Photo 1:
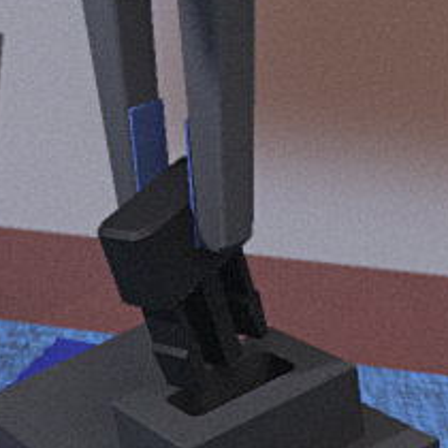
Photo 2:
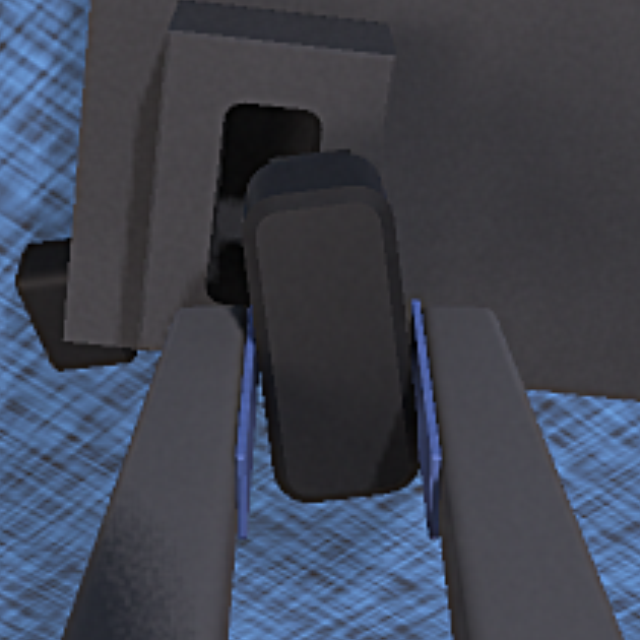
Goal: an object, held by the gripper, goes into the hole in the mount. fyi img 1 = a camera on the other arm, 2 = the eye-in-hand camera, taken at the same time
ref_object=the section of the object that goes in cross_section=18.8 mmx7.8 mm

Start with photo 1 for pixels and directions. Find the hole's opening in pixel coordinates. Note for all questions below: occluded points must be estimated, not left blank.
(230, 383)
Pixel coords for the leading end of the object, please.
(218, 358)
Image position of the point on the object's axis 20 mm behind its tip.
(184, 256)
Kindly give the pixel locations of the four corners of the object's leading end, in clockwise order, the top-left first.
(166, 384), (231, 325), (269, 333), (203, 394)
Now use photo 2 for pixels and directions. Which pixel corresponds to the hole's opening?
(263, 208)
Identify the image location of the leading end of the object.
(320, 242)
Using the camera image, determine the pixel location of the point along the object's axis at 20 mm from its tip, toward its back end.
(327, 303)
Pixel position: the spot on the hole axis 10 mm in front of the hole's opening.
(259, 249)
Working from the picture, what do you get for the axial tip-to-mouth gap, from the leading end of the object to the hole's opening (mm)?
1.4 mm
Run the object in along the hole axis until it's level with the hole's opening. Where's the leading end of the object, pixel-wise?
(320, 236)
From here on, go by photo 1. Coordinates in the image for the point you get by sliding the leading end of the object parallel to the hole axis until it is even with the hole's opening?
(219, 366)
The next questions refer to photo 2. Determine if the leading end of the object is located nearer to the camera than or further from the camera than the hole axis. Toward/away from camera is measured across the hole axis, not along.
Further
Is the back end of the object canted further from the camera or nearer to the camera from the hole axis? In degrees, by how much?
Nearer, 8 degrees
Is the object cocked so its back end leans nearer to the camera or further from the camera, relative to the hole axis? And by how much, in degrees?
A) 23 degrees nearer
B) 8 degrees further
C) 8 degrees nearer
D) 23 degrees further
C
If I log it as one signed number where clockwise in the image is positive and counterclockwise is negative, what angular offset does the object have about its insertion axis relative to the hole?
-14°
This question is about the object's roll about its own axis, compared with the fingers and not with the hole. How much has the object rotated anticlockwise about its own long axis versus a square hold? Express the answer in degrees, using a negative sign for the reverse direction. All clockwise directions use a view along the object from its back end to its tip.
7
